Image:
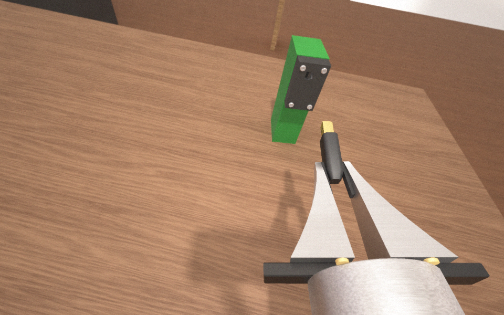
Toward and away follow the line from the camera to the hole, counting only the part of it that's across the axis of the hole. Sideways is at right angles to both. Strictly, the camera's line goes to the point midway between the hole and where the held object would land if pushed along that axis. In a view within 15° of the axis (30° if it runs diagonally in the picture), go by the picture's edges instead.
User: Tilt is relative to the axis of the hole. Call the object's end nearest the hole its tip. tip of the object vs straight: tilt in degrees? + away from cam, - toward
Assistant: -11.7°
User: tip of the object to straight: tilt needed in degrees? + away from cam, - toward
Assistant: +11.7°
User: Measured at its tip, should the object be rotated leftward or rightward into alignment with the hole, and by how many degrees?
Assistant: Leftward, 6.7°
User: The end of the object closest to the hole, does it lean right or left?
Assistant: It leans right.
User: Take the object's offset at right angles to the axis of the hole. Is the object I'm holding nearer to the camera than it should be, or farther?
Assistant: It's nearer than it should be.
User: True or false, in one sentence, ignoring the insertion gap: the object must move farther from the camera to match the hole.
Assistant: True, it must move farther from the camera.
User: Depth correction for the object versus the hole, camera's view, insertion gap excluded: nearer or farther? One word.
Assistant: farther
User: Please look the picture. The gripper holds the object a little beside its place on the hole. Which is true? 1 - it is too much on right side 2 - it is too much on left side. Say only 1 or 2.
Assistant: 1
